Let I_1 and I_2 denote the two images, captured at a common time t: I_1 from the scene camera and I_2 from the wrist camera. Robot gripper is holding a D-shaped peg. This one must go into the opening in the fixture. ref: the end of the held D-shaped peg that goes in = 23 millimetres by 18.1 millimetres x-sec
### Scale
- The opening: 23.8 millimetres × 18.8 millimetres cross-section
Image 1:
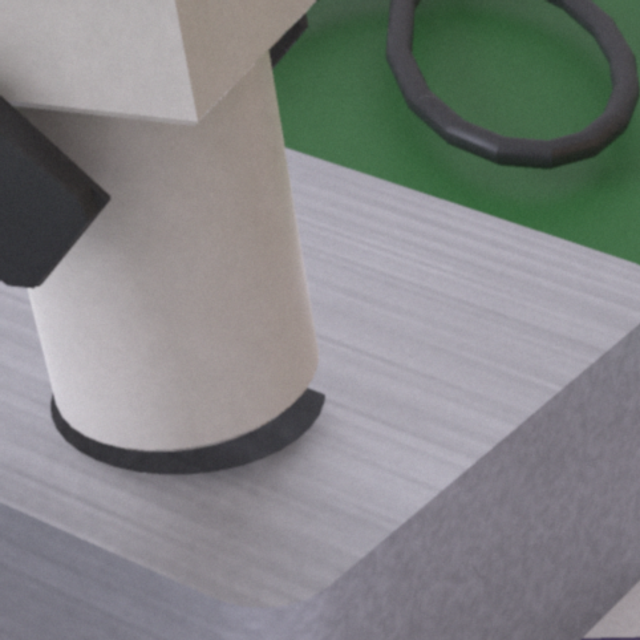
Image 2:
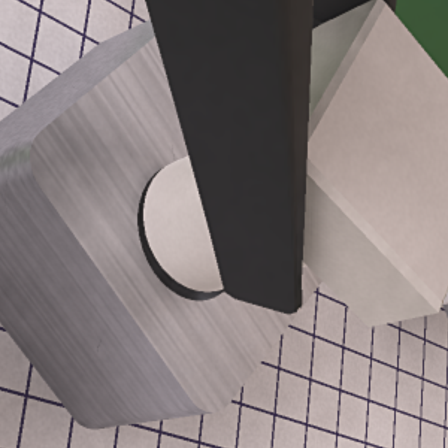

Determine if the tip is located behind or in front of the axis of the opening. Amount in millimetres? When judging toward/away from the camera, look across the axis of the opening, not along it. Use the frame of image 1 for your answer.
0.8 mm behind
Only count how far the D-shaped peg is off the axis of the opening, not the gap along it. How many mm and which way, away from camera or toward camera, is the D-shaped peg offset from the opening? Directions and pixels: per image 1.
0.8 mm away from the camera.
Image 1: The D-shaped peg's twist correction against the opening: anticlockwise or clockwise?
The twist correction is clockwise.
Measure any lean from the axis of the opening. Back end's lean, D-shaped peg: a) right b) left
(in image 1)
b
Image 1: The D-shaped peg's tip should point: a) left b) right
a
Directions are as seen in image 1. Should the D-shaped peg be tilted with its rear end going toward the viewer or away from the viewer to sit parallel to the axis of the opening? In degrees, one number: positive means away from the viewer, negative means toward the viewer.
1
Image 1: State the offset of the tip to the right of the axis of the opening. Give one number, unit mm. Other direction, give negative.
0.1
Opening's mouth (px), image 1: (188, 396)
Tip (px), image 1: (188, 378)
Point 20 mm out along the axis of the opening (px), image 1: (173, 193)
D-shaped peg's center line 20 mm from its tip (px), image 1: (147, 178)
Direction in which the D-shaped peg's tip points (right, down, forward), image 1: [0.08, 0.81, 0.57]
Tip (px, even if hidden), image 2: (197, 226)
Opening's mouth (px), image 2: (191, 232)
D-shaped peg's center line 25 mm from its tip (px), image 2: (294, 192)
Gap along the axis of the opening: 1.3 mm
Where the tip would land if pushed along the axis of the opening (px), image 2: (192, 227)
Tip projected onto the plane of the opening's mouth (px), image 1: (189, 390)
